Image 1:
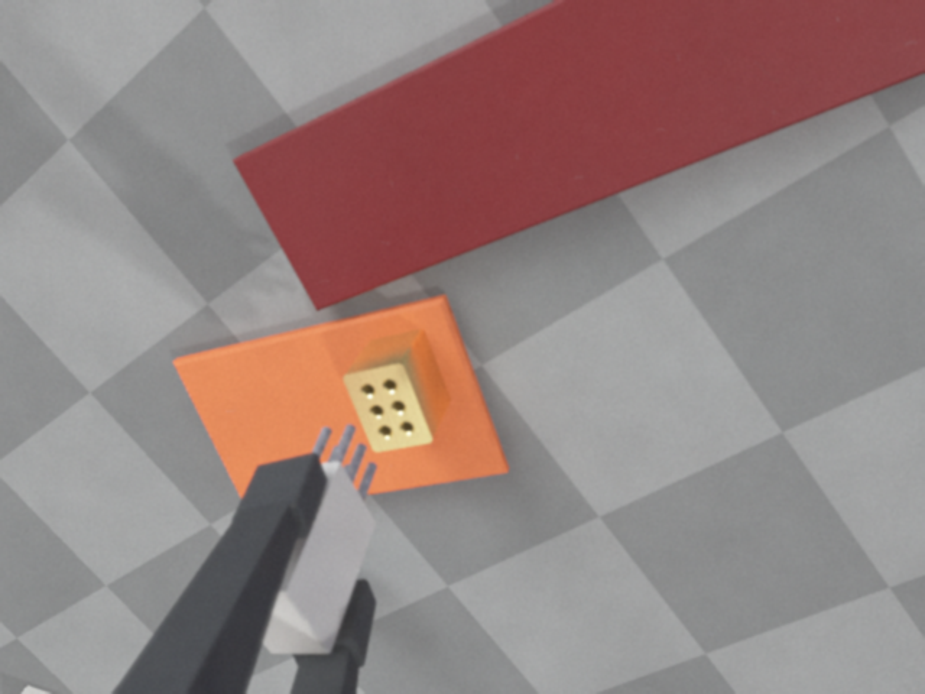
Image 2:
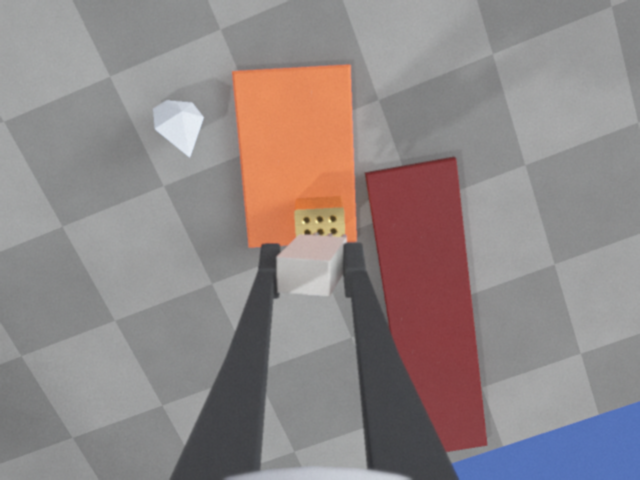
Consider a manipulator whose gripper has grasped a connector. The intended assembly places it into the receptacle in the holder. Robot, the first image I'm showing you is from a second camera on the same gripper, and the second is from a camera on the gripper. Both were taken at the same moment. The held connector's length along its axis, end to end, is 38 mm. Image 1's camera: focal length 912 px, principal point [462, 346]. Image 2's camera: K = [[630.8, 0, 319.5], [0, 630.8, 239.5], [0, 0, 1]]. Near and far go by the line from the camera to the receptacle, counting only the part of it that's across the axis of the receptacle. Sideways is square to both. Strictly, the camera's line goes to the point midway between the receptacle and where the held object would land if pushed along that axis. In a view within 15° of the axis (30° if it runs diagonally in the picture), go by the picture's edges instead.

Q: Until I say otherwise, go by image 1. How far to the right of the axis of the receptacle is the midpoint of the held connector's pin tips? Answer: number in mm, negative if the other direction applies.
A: -2.3
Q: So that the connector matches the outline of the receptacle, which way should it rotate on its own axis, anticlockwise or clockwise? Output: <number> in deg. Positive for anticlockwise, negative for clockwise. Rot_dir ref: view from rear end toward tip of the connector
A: 3
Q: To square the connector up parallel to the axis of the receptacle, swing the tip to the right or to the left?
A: Right
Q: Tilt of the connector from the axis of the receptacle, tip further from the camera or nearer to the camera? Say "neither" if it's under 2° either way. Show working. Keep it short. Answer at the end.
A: Tip at [350, 448]
30 mm back along its center line: [295, 581]
If it were straight, that would be at [287, 549]
The difference has a component of 27.6 px further from the camera
At about 4.46 px/mm, that's 27.6 / 4.46 = 6.2 mm
Its rear end leans asin(6.2 / 30) = 12° that way, so its tip points nearer to the camera
Answer: Nearer
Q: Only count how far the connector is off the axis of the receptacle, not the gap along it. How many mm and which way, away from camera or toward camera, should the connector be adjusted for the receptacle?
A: 2.1 mm away from the camera.
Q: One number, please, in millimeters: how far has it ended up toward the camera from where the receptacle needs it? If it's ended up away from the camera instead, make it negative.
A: +2.1 mm
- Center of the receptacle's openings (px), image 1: [387, 409]
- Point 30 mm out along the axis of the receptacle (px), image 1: [337, 492]
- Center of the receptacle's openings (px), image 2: [320, 226]
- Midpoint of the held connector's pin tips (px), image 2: [329, 242]
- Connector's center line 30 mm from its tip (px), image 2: [309, 268]
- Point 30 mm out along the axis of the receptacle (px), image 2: [321, 252]
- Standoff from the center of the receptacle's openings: 20.0 mm
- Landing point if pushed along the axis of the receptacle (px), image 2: [328, 225]
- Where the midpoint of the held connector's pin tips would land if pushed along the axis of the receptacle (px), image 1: [382, 396]
